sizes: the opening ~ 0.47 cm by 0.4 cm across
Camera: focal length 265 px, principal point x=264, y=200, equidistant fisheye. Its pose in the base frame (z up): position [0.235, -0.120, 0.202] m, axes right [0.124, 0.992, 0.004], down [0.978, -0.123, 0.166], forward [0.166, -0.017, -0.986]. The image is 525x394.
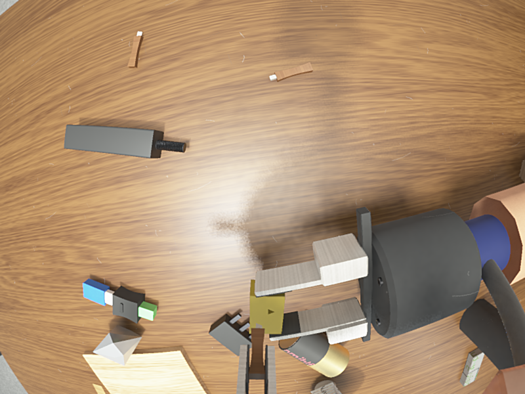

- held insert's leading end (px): x=257, y=325
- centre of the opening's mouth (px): x=270, y=311
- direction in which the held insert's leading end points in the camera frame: [0.00, -0.34, 0.94]
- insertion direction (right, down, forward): [0.00, -0.34, 0.94]
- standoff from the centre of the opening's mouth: 15.7 mm
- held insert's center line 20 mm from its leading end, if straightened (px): x=257, y=354
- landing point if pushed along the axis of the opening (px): x=258, y=306
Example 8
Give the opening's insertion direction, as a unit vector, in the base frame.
[-0.18, 0.02, -0.98]
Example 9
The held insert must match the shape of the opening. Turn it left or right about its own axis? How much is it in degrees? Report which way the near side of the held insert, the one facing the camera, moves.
Unclear from this view: probably between 23° left and 28° right. A closer look or another angle would help.
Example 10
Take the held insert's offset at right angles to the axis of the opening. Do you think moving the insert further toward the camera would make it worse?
Yes
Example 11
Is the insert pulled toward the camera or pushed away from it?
pulled
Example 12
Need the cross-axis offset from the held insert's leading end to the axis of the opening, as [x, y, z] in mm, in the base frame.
[5.7, 6.3, -0.9]
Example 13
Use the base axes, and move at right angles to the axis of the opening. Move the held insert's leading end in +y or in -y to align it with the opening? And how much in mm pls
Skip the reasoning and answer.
6.3 mm +y
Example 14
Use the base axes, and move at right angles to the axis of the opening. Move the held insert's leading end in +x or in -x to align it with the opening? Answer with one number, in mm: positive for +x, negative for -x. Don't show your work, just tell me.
5.7
